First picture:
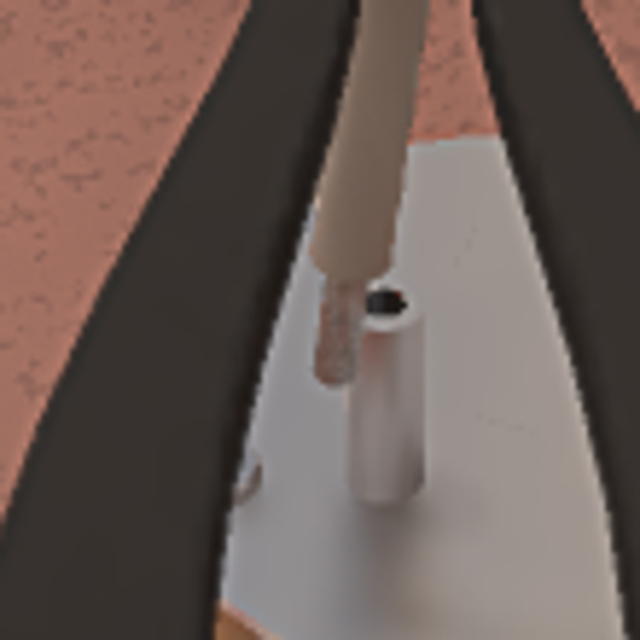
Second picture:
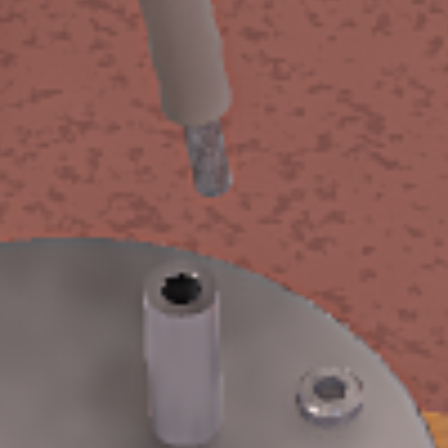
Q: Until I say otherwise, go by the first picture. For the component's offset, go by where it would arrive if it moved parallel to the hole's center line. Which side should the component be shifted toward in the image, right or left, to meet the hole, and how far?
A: Right, 4.3 mm

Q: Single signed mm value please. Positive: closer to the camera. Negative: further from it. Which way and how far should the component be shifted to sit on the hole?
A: -11.1

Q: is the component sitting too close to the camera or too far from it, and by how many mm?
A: too close to the camera, 11.1 mm

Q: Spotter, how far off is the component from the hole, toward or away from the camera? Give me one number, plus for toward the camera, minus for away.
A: +11.1 mm

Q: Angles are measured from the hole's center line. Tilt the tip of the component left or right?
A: Right

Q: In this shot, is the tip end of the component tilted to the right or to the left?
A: It's tilted to the left.
